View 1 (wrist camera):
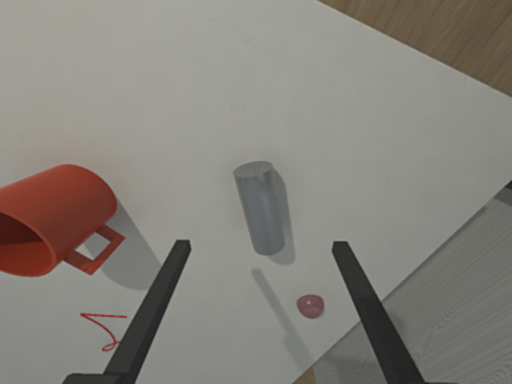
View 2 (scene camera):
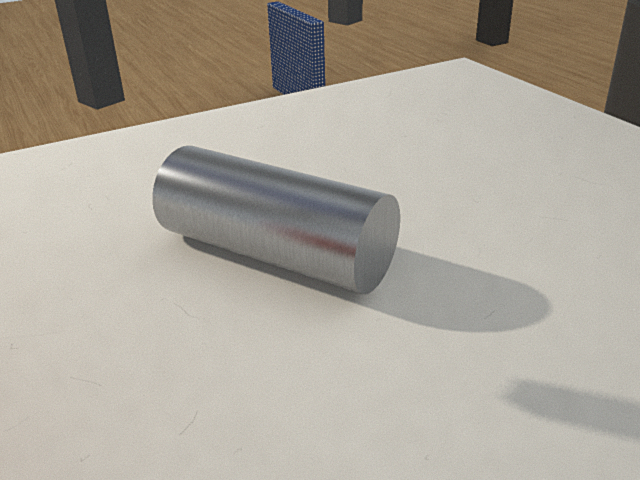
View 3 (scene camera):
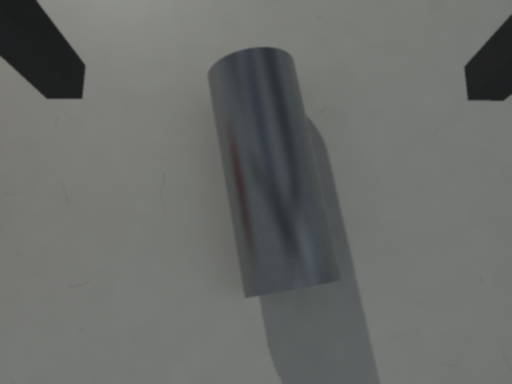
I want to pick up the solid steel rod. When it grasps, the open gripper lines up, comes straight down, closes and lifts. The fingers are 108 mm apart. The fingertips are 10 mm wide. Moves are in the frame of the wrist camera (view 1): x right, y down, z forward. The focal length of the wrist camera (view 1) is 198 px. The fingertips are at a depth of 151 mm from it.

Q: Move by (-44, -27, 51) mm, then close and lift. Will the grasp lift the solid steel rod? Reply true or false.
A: false

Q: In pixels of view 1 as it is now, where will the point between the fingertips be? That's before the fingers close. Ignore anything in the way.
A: (216, 205)

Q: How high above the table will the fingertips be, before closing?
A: 27 mm
